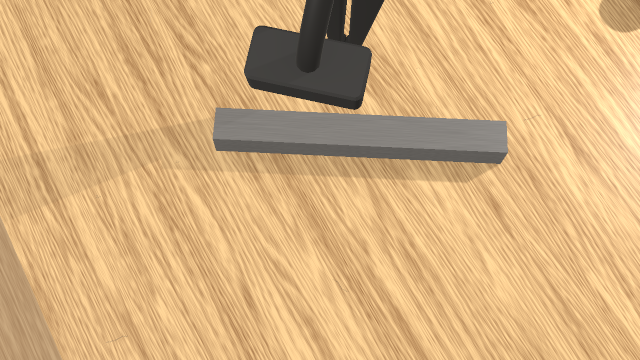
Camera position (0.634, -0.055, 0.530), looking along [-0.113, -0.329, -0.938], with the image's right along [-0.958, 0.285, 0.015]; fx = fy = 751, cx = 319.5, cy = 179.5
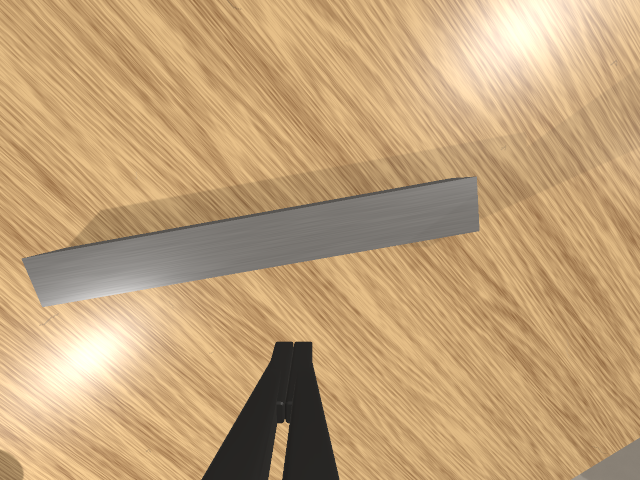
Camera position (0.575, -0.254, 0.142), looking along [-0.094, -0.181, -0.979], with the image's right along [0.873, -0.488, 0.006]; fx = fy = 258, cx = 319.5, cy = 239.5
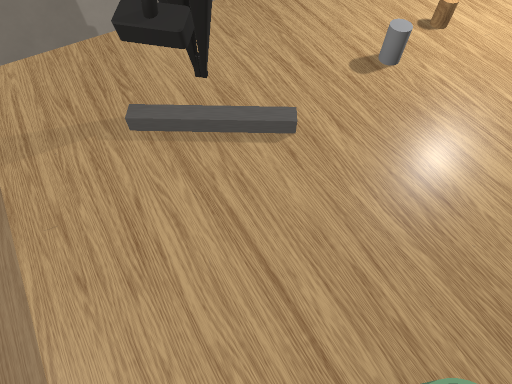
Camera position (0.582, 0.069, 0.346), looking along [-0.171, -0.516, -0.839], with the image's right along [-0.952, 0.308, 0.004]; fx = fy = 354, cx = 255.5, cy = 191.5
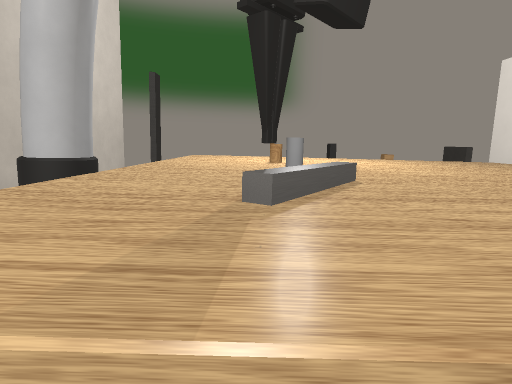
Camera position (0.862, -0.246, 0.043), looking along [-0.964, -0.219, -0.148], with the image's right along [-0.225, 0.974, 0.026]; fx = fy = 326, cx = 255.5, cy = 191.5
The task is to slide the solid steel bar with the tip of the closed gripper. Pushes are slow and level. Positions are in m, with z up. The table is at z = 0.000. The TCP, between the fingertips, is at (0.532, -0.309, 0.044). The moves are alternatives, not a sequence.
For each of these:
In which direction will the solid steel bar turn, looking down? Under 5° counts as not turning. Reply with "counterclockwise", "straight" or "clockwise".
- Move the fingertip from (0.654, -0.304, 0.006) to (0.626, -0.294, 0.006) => straight
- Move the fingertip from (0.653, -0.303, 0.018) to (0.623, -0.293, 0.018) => straight
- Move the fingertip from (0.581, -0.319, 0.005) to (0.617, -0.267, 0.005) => counterclockwise
